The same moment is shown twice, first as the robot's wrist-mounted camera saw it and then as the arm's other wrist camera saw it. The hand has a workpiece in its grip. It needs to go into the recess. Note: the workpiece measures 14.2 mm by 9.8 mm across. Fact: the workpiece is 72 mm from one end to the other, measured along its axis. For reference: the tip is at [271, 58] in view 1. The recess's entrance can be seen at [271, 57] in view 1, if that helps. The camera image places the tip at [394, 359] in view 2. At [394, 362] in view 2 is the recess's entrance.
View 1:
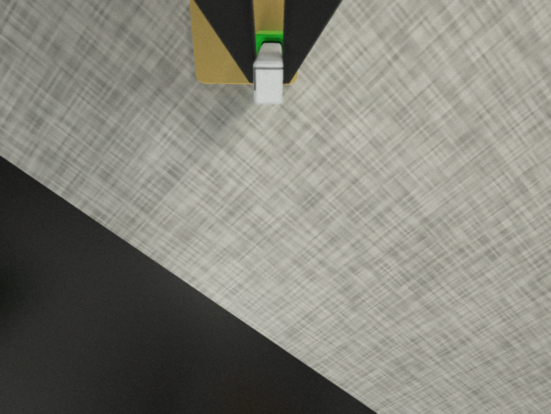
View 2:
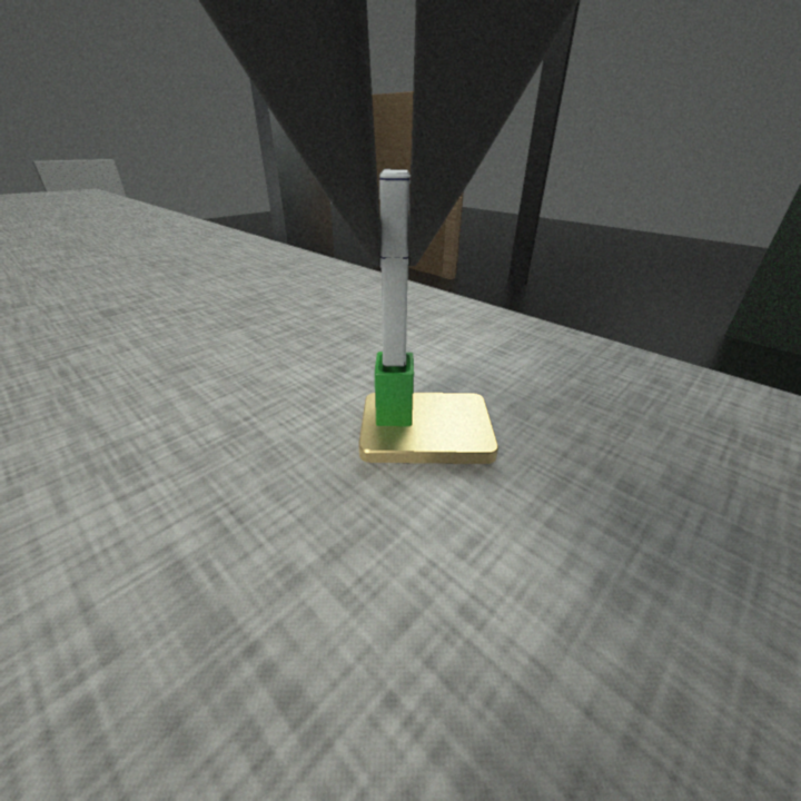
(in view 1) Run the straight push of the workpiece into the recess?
Yes. It's lined up and straight, so push it straight in.
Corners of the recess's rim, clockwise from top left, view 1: [260, 40], [282, 41], [281, 73], [261, 72]
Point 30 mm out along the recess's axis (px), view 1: [270, 65]
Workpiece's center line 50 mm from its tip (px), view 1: [269, 73]
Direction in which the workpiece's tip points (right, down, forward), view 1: [0.01, -0.48, 0.88]
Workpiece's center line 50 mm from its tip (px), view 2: [394, 239]
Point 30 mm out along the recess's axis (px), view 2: [394, 295]
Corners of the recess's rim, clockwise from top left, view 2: [383, 354], [406, 354], [406, 370], [381, 370]
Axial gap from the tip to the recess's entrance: 1.3 mm
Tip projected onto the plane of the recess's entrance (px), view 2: [394, 361]
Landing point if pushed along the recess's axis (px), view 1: [271, 58]
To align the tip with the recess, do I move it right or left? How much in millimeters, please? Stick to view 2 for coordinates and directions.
0.0 mm
